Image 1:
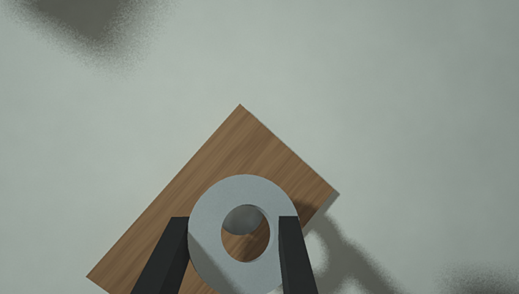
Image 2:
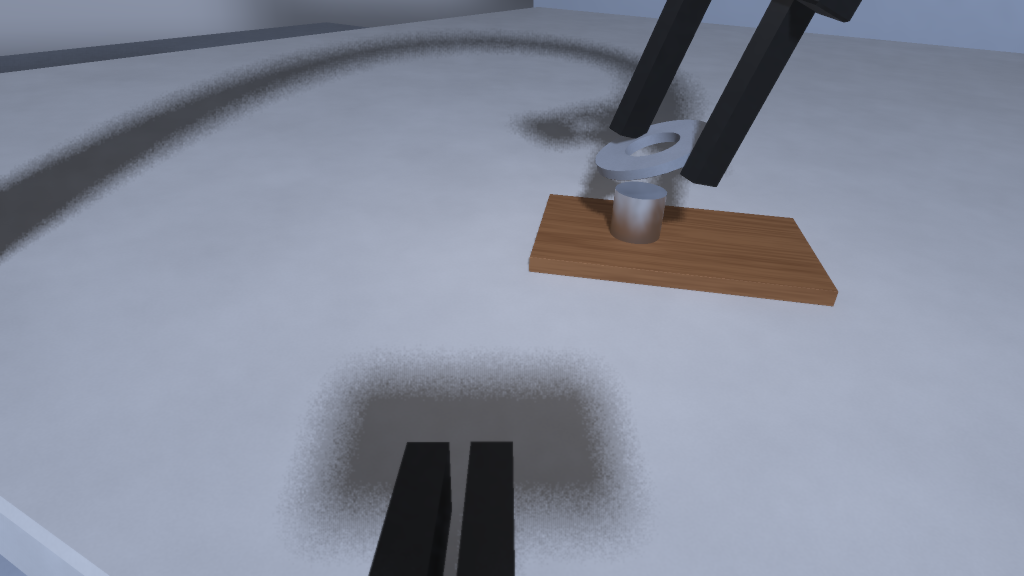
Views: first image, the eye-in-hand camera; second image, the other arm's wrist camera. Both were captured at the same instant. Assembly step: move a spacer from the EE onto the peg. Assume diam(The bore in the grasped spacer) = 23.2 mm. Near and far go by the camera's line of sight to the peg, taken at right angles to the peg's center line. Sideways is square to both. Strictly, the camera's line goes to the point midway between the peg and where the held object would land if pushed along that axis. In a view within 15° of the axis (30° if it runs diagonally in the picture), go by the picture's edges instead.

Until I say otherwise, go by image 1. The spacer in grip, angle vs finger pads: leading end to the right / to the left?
Left

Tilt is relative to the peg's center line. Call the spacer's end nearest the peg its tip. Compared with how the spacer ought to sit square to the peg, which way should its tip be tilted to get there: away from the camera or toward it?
Toward it

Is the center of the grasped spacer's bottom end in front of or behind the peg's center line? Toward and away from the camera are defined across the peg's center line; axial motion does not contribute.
Behind

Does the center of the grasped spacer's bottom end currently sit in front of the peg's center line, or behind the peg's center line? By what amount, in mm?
Behind, 4.4 mm

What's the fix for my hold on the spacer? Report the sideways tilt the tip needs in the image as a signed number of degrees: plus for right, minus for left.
16.4°

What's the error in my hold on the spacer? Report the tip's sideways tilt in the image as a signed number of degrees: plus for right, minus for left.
-16.4°

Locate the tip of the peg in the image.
(240, 212)

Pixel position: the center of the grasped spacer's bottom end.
(245, 232)

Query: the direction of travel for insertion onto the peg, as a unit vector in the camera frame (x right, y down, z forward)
[-0.17, -0.03, 0.98]

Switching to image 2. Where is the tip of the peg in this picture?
(641, 190)

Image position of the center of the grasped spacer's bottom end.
(654, 153)

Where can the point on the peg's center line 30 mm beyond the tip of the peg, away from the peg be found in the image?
(651, 120)

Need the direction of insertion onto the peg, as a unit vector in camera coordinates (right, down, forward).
[-0.04, 0.87, 0.49]

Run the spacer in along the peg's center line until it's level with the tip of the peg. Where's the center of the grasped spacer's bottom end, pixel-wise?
(648, 188)

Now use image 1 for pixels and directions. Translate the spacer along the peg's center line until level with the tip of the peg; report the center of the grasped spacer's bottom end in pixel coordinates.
(241, 222)

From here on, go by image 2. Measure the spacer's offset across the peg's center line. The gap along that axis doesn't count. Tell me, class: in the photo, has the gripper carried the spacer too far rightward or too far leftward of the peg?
It has carried it too far rightward.
